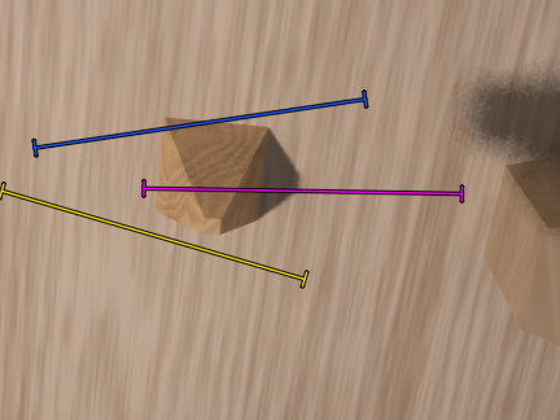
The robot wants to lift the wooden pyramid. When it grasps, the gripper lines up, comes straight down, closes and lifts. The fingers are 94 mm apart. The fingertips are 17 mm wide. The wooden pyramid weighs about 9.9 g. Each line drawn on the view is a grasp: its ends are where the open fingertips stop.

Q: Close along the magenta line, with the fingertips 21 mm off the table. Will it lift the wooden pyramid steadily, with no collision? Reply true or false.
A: true
